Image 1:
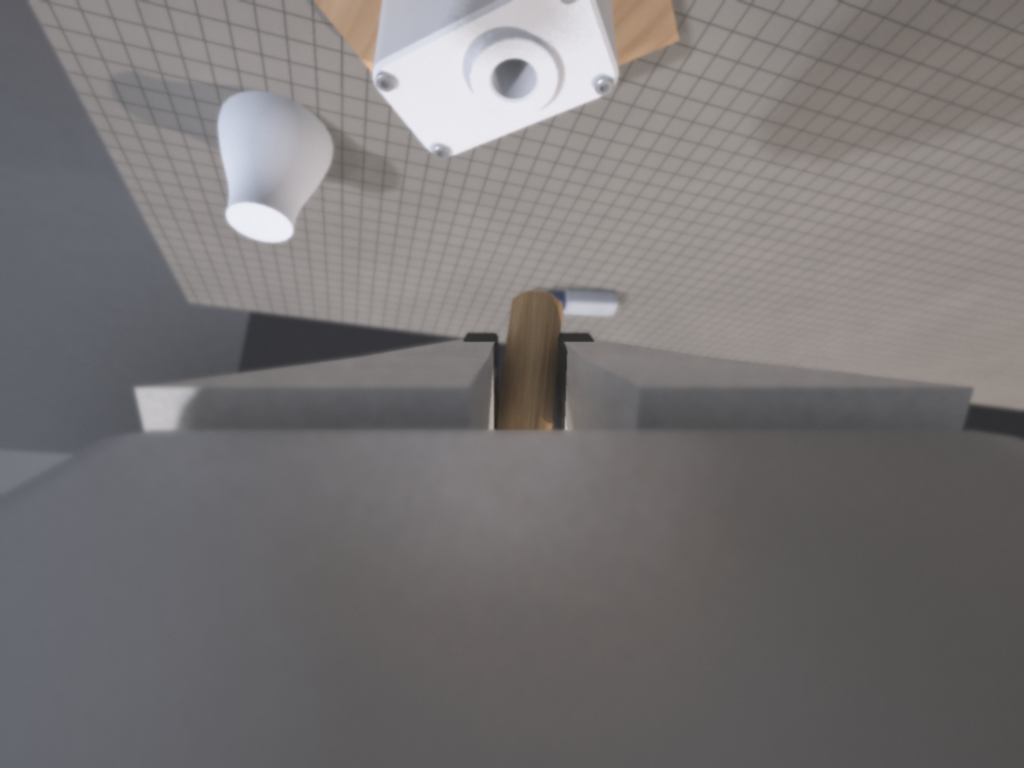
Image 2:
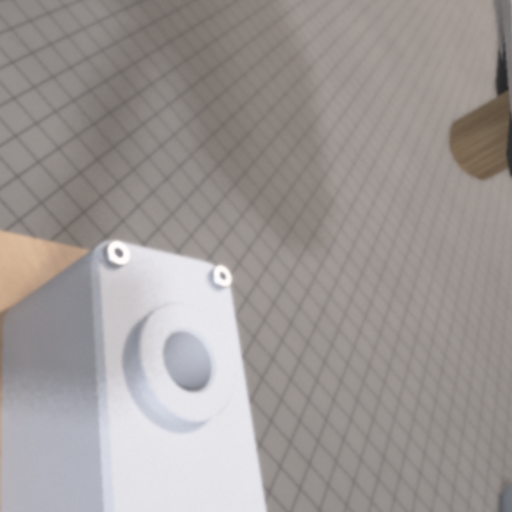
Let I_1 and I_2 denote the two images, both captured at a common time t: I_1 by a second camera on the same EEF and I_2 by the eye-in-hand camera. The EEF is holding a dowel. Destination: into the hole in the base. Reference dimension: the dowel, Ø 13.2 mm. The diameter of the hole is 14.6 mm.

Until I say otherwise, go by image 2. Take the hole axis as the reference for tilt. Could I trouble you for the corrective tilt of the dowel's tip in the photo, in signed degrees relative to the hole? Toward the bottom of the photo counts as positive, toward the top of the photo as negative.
+3°

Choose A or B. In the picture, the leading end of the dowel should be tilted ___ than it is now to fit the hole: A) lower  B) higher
A

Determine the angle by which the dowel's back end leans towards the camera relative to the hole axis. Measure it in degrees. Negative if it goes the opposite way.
6

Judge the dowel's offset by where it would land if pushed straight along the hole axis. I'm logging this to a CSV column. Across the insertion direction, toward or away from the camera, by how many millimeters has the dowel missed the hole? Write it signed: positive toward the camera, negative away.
-1.8
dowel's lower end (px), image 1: (537, 299)
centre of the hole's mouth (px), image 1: (514, 81)
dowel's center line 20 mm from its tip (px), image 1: (529, 370)
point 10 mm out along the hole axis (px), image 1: (514, 104)
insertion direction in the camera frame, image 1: [0.00, -0.93, 0.36]
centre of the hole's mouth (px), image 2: (190, 359)
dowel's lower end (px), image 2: (463, 154)
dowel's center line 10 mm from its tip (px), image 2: (504, 132)
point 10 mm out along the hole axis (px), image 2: (219, 342)
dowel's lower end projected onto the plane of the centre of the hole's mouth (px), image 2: (179, 327)
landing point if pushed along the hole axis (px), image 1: (533, 66)

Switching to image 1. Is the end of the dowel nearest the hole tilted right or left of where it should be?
right

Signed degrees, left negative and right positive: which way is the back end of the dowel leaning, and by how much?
-7°

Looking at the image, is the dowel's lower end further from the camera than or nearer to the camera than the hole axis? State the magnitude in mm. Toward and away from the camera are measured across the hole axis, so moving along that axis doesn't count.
nearer, 5.0 mm

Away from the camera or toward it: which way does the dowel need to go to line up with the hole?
away
